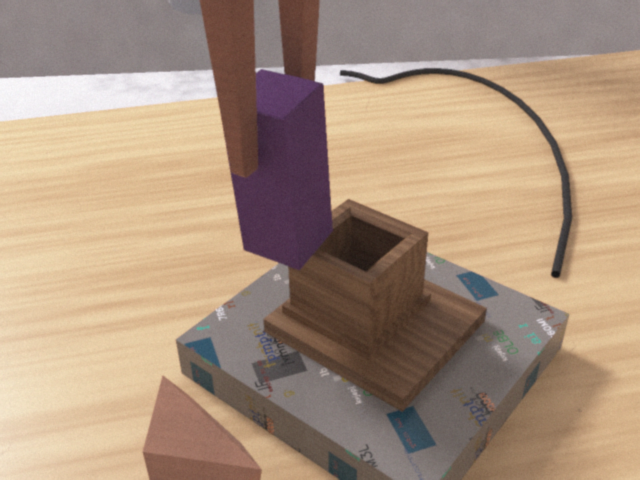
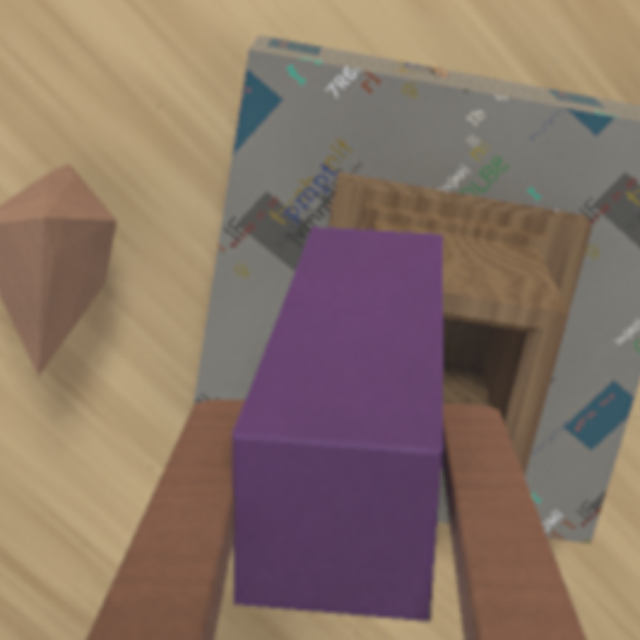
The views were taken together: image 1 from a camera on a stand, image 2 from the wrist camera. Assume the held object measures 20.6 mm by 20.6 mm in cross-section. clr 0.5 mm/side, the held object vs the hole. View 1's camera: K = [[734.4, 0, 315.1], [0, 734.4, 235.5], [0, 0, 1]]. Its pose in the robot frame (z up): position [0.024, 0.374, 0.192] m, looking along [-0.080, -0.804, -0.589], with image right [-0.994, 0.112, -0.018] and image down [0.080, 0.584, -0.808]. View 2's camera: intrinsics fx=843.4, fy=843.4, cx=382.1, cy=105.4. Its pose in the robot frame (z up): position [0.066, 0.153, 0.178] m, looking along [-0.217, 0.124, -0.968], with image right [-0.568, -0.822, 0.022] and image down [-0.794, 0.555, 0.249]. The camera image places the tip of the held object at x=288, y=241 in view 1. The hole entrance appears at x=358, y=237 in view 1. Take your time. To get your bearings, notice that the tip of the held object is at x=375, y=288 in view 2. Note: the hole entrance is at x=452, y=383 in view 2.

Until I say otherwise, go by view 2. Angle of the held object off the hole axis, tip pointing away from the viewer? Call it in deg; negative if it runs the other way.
0.7
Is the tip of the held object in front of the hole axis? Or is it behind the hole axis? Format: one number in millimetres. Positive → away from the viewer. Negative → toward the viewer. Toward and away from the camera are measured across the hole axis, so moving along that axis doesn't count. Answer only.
-19
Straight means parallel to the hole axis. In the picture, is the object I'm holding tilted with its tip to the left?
No
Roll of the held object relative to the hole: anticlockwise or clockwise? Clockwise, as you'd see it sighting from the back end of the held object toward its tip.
anticlockwise
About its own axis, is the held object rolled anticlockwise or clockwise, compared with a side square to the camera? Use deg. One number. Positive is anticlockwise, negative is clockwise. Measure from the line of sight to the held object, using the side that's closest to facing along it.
6.8
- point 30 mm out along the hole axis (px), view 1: x=359, y=155
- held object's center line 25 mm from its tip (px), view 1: x=281, y=177
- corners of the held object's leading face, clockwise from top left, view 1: x=278, y=213, x=332, y=231, x=299, y=271, x=243, y=251
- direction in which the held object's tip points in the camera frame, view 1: [0.06, 0.76, 0.65]
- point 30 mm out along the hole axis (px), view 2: x=475, y=511
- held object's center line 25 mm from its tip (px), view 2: x=360, y=374
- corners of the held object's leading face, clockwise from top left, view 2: x=312, y=225, x=442, y=233, x=435, y=350, x=310, y=341
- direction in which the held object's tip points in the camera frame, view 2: [0.07, -0.25, 0.97]
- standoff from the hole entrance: 1 mm
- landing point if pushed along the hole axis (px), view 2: x=374, y=285
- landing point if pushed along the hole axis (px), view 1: x=288, y=243
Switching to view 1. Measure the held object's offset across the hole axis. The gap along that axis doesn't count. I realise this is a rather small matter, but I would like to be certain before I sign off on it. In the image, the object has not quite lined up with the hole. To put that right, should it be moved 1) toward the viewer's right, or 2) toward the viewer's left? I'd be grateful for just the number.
1
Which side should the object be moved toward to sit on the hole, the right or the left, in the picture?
right
